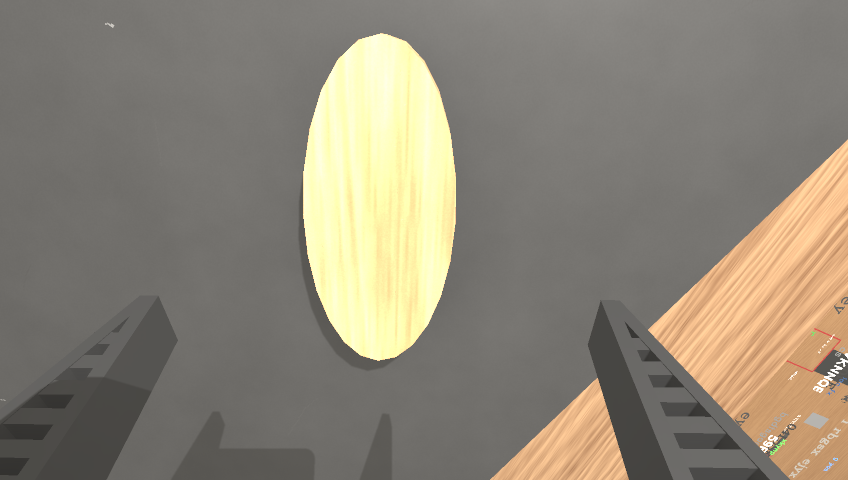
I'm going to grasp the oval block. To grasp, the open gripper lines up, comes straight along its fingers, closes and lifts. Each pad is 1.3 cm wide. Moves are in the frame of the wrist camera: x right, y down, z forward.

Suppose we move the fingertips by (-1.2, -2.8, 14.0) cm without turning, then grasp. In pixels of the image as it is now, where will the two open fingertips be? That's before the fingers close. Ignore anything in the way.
(291, 214) and (469, 215)

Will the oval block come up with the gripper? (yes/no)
yes

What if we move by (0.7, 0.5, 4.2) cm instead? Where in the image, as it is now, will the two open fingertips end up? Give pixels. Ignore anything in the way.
(269, 313) and (569, 316)

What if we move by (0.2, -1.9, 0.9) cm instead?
(199, 225) and (588, 228)

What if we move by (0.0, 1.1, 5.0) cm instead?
(252, 329) and (537, 332)

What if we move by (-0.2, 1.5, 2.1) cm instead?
(204, 367) and (555, 371)
